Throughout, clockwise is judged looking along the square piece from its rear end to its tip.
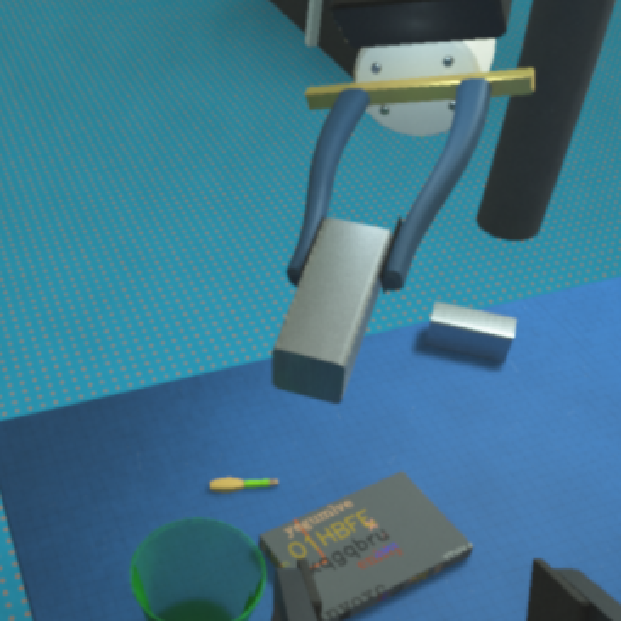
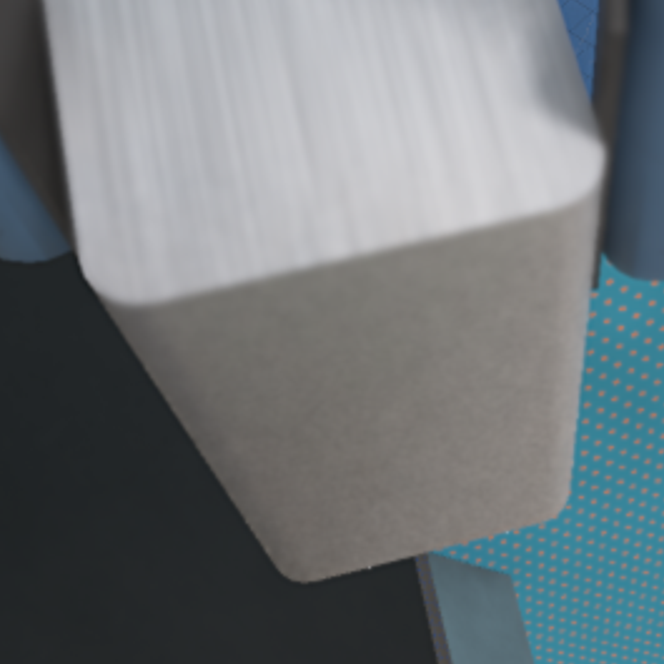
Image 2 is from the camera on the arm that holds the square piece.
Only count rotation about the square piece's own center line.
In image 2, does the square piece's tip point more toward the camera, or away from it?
away
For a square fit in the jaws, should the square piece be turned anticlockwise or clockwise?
clockwise
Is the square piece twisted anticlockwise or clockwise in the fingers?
anticlockwise
